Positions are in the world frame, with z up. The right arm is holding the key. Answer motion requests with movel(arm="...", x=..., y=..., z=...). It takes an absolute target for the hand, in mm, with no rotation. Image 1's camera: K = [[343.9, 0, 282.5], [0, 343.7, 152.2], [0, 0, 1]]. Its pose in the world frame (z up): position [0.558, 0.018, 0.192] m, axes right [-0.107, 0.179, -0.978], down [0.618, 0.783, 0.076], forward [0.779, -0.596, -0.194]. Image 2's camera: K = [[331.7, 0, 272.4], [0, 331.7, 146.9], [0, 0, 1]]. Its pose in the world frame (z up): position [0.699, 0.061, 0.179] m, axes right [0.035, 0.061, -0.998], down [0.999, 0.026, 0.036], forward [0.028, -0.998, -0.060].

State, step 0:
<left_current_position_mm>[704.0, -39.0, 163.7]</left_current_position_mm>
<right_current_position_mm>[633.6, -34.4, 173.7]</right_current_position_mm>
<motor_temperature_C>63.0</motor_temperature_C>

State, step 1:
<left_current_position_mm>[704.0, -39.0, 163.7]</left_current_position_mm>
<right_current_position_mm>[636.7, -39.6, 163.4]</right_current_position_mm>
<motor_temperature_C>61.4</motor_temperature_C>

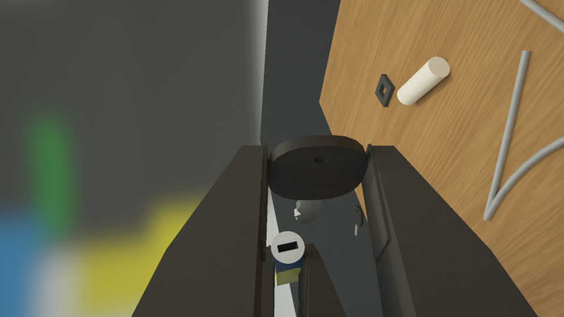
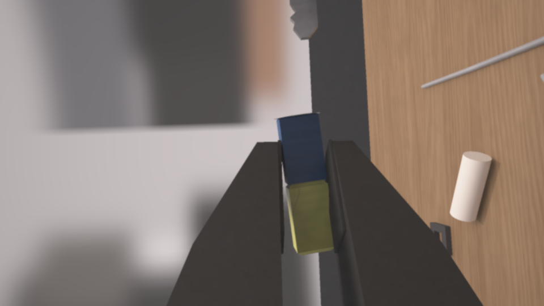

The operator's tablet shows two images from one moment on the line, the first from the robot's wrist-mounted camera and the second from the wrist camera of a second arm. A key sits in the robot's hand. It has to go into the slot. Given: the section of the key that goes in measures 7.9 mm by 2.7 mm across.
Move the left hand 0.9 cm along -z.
movel(arm="left", x=704.0, y=-39.0, z=154.7)
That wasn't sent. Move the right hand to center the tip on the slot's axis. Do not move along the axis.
movel(arm="right", x=637.3, y=-39.5, z=169.0)
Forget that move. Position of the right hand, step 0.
[633.6, -34.4, 173.7]
